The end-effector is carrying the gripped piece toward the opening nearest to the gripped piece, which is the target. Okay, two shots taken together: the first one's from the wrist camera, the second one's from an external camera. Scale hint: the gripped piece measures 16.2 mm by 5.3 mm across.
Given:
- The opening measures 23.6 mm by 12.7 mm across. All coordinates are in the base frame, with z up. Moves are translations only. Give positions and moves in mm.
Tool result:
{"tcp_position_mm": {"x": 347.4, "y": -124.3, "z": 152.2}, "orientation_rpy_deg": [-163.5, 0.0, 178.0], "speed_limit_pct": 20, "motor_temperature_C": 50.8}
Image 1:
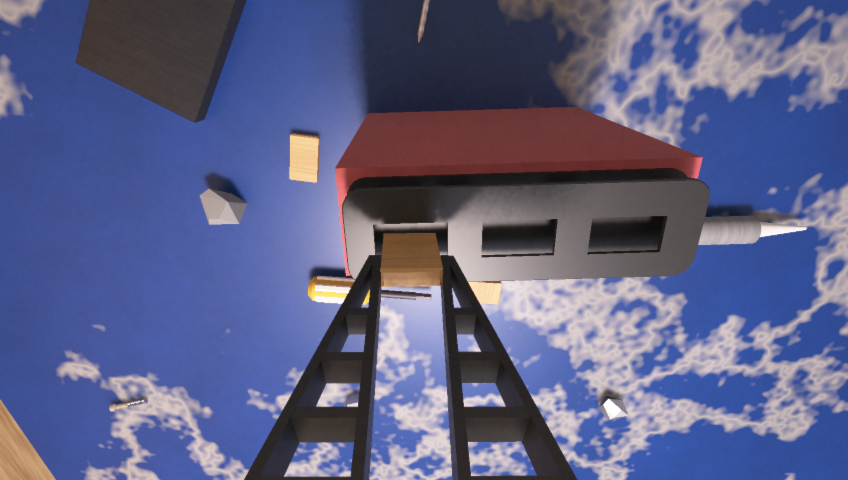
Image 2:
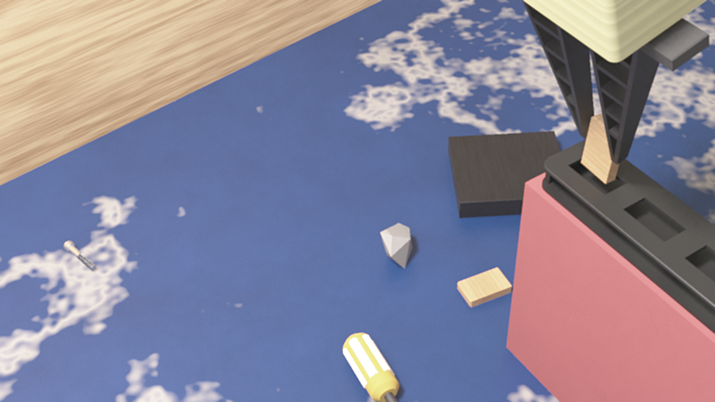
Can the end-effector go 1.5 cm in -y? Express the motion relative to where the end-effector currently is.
{"x": 0.0, "y": -15.0, "z": 0.0}
